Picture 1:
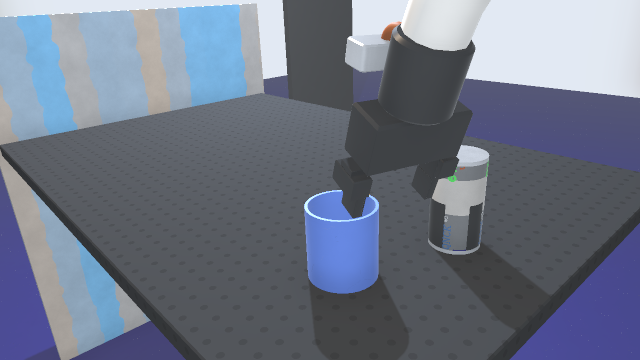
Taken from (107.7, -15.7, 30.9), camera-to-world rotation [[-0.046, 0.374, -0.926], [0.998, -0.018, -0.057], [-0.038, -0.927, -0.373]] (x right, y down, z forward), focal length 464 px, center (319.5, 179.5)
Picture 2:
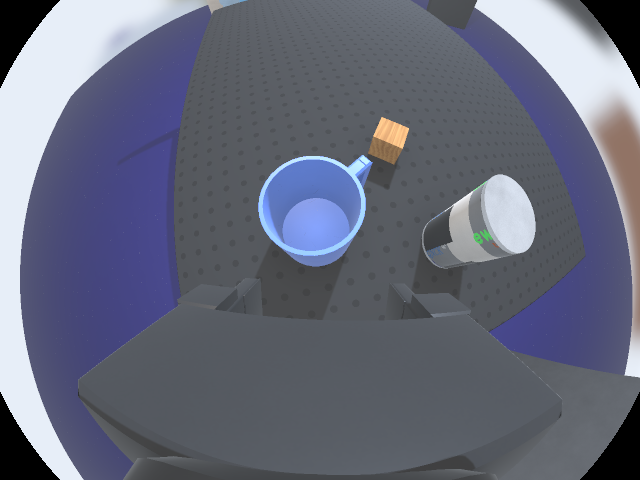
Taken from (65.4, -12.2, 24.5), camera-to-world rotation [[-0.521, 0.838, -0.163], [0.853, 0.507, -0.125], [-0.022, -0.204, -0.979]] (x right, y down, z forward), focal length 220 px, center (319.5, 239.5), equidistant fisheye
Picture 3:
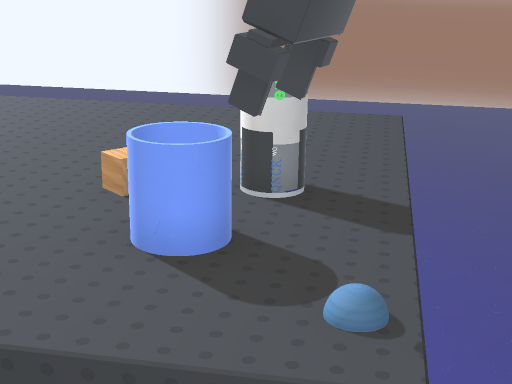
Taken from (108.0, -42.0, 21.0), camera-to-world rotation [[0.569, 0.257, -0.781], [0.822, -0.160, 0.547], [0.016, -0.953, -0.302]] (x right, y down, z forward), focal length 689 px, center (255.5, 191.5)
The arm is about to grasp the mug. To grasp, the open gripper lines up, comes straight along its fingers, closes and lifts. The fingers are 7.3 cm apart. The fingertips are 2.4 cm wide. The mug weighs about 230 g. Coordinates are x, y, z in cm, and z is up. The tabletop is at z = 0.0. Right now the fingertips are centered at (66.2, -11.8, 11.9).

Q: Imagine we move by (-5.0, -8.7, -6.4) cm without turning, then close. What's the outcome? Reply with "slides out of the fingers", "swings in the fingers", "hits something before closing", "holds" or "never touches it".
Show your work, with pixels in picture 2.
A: Open fingertips: (238, 199) and (311, 200)
Their height above the table: 5.5 cm
Way in: clear.
The fingers overlap it by 4.0 cm from their tips.
Width at the pads: 1.1 cm
Once gripped, the pads press on it about 20° from head-on.
Weight: about 230 g
Center of mass: (318, 216)
The pads can hold that.
Answer: holds
